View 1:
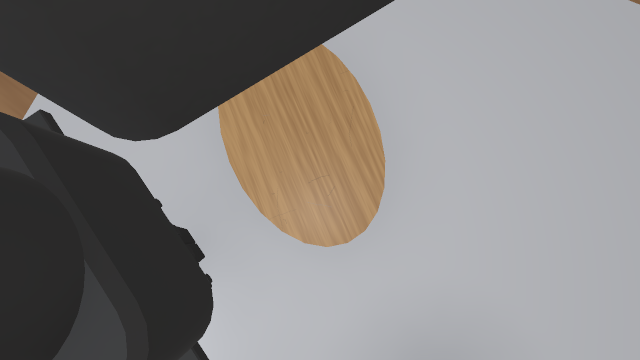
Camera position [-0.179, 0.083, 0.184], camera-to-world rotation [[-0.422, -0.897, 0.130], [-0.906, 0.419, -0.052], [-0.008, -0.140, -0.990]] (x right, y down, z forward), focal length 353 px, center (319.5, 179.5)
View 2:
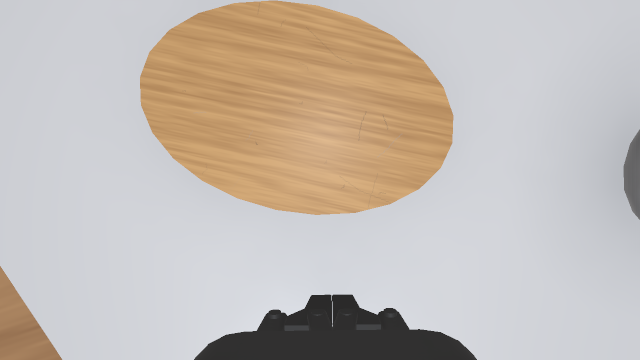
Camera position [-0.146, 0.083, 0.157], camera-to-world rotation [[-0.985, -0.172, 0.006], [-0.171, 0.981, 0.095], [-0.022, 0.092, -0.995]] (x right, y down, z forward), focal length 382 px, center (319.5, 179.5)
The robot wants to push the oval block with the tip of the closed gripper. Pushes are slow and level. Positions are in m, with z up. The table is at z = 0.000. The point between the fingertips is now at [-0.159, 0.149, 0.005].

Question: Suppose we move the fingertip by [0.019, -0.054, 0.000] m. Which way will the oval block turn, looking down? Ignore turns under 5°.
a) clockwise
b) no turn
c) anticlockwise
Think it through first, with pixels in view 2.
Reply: The push goes from [332, 309] to [308, 172].
In view 2, it goes mostly up.
The center of mass is at [298, 112].
The push's line passes through the center of mass.
Pushing up, through the center of mass, slides it with almost no turn.
Answer: b
